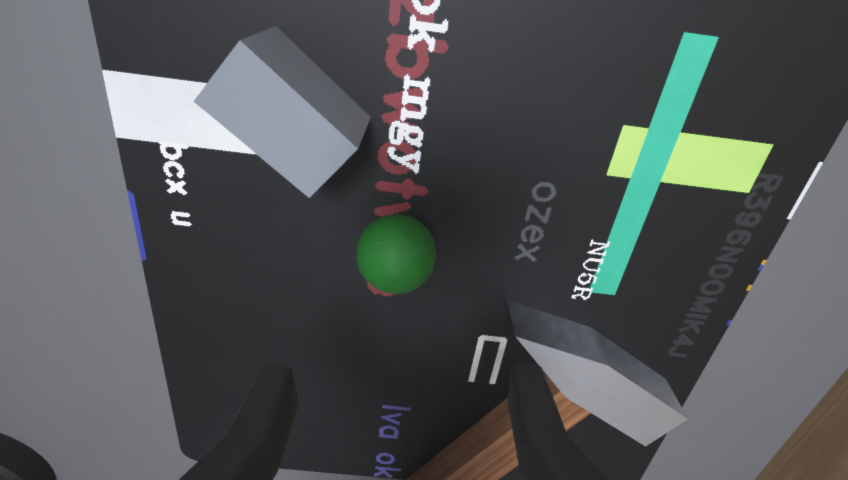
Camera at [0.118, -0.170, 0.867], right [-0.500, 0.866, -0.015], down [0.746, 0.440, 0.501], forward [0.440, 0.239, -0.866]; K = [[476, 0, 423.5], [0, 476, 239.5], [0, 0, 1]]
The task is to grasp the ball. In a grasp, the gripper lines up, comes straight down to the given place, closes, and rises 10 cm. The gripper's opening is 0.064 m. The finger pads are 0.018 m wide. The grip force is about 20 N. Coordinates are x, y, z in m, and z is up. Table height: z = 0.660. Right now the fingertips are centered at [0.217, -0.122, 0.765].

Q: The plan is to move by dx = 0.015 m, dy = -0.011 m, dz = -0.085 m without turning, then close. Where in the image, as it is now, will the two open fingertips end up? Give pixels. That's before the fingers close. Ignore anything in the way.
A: [306, 256] and [444, 255]

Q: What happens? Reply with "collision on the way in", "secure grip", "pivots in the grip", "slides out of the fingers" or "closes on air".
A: secure grip

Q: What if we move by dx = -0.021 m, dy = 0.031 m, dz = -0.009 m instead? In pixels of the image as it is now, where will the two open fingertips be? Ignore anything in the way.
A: [420, 359] and [626, 358]

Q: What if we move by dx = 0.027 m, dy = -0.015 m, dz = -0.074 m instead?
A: [282, 286] and [423, 285]

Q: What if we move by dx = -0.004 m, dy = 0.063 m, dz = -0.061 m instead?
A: [468, 326] and [615, 326]

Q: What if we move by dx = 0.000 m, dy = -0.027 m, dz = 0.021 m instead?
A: [174, 412] and [431, 412]
